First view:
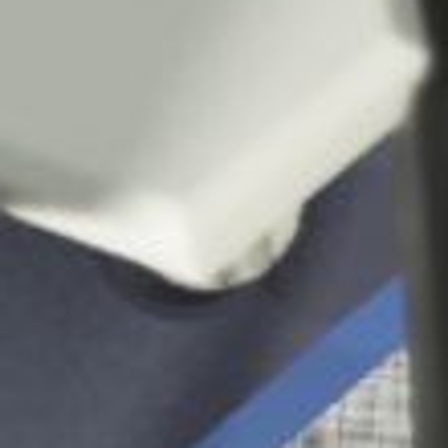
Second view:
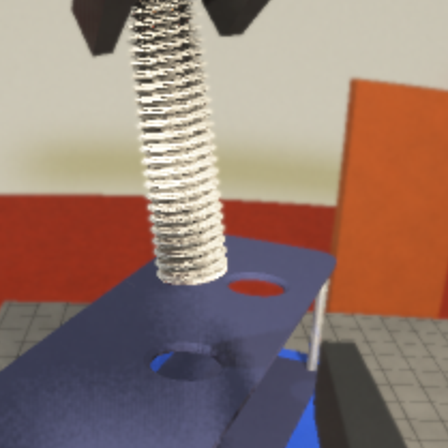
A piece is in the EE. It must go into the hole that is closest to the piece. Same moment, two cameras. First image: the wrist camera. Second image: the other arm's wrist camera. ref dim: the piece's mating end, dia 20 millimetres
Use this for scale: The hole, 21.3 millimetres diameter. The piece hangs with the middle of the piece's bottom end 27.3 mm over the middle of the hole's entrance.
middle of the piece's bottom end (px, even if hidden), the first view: (211, 202)
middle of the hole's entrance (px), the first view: (187, 221)
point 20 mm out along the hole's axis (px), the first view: (202, 206)
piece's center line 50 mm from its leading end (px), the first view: (184, 106)
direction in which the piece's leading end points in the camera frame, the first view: [0.00, 0.23, 0.97]
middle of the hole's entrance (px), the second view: (186, 360)
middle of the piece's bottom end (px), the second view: (192, 272)
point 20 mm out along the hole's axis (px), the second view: (190, 296)
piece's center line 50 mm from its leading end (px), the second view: (171, 93)
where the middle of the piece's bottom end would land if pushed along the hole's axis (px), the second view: (187, 360)
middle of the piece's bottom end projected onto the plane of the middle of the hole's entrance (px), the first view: (189, 223)

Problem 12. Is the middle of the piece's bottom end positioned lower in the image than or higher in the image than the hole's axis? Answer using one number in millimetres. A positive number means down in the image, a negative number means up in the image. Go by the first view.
+0.2

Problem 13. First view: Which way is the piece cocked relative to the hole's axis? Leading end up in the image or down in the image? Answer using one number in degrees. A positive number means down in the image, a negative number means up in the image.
+3

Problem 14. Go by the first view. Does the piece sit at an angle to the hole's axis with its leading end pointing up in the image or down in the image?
down

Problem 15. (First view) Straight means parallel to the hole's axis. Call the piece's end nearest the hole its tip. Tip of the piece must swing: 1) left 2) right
1

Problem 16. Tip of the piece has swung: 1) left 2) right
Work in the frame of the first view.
2

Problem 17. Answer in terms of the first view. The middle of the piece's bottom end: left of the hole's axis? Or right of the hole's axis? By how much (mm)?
right, 0.3 mm

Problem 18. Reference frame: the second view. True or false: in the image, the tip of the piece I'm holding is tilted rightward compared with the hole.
True

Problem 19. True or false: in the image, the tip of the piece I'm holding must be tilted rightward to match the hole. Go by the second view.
False
